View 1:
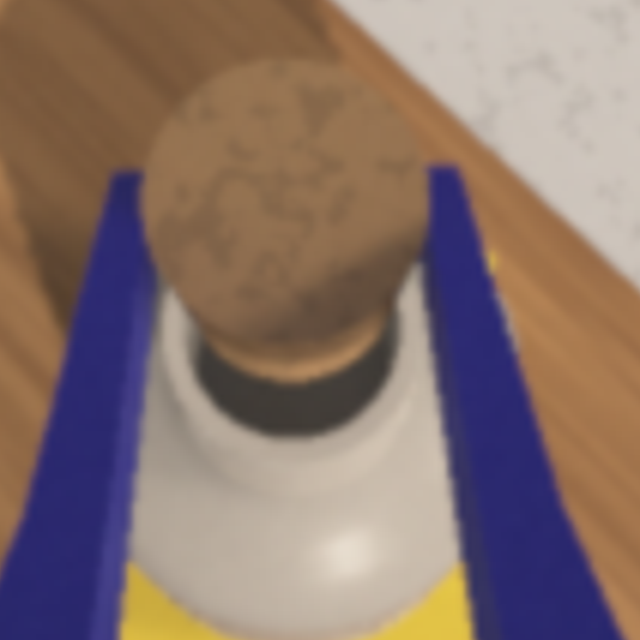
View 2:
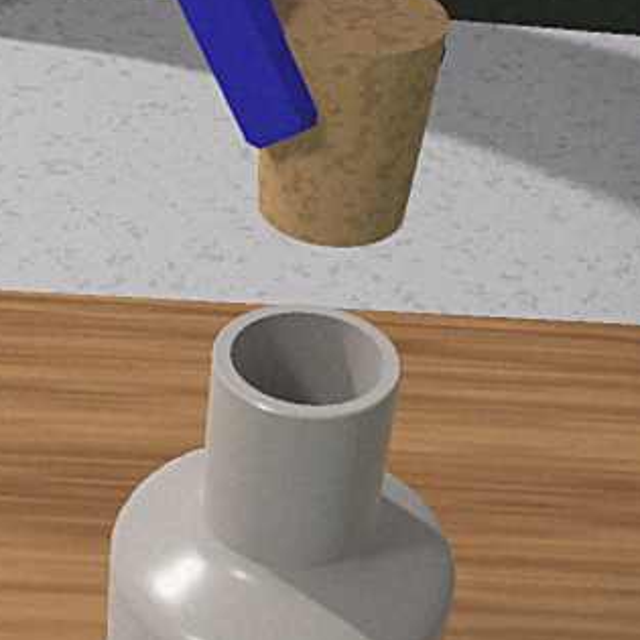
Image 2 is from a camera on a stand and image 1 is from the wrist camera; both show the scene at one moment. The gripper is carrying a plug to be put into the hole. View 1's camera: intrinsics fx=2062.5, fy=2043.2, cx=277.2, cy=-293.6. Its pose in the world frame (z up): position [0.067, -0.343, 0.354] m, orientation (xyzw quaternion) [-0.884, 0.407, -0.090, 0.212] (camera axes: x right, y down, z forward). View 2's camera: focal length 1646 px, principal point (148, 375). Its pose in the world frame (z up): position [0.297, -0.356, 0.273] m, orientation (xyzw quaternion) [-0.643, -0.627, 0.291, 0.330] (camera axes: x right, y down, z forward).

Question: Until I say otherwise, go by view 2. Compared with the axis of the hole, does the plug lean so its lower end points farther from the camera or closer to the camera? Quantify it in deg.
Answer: Closer, 0.2 degrees
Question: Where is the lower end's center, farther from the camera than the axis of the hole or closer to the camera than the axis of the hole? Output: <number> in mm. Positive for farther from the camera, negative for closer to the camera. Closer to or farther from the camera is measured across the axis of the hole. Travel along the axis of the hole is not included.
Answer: -0.5
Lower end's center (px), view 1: (290, 268)
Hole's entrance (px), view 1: (292, 326)
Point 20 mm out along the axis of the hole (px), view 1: (290, 292)
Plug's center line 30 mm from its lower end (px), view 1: (285, 197)
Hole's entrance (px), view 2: (307, 357)
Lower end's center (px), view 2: (330, 207)
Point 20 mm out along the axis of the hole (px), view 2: (320, 249)
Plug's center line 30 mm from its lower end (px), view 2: (355, 14)
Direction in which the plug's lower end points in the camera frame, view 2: [-0.04, 0.79, 0.61]
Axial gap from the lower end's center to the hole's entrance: 27.6 mm
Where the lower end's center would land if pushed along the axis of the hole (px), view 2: (311, 359)
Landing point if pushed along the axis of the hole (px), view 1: (292, 319)
